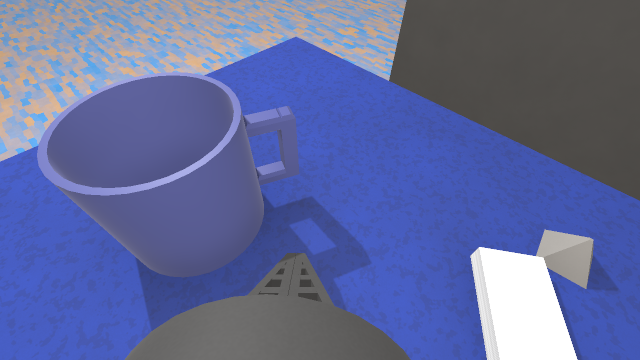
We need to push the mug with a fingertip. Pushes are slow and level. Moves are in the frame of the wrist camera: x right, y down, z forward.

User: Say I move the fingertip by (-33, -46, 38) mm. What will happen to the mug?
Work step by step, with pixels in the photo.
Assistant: The push goes from (296, 262) to (249, 172).
In the photo, it goes mostly up.
The center of mass is at (193, 182).
The push's line passes right of the center of mass.
Pushing up, right of the center of mass, turns it counterclockwise.
Answer: It slides, and turns counterclockwise by about 15° (seen from above).

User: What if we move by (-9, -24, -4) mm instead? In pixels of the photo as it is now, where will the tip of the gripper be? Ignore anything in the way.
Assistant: (276, 216)

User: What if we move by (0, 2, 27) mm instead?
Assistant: (300, 252)

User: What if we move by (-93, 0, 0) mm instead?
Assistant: (111, 262)

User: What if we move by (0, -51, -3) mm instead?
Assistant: (295, 159)
